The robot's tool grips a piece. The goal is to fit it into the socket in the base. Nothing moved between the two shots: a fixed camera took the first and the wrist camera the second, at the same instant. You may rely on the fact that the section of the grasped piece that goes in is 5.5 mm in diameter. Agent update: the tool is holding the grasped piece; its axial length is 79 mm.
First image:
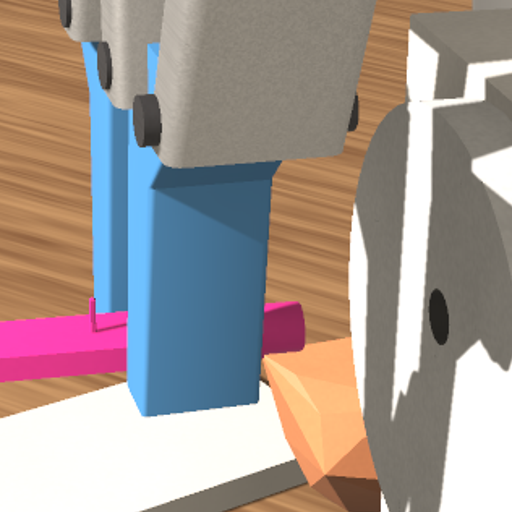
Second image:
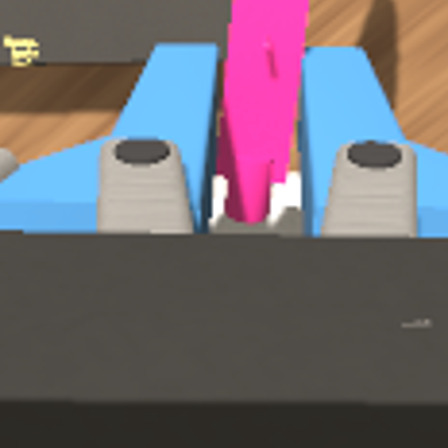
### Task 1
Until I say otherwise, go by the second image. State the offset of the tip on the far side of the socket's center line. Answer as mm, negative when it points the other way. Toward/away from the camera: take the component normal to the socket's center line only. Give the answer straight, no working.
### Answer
0.1
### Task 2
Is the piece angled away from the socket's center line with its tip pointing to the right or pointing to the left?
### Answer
left
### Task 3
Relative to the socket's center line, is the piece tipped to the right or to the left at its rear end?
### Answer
right
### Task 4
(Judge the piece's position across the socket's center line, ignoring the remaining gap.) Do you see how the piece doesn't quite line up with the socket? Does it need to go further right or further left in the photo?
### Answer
It needs to go further left.
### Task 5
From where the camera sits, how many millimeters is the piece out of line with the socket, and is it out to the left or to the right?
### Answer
1.6 mm, to the right
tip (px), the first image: [300, 326]
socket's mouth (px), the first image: [438, 317]
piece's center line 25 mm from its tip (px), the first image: [66, 345]
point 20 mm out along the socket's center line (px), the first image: [262, 335]
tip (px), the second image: [246, 213]
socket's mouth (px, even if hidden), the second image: [229, 325]
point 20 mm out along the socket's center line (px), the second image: [233, 177]
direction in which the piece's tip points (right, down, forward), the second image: [-0.11, 0.93, 0.36]
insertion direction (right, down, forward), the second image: [-0.03, 0.92, 0.38]
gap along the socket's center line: 15.3 mm
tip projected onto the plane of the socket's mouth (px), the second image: [243, 325]
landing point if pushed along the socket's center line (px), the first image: [433, 312]
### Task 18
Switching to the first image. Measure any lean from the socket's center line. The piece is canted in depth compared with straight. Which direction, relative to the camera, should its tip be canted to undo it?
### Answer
Away from the camera
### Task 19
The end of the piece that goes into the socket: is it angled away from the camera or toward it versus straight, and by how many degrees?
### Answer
Toward the camera, 4°
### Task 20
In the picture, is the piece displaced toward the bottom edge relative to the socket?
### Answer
No
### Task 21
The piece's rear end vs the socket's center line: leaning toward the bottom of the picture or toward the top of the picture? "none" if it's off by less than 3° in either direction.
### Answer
none
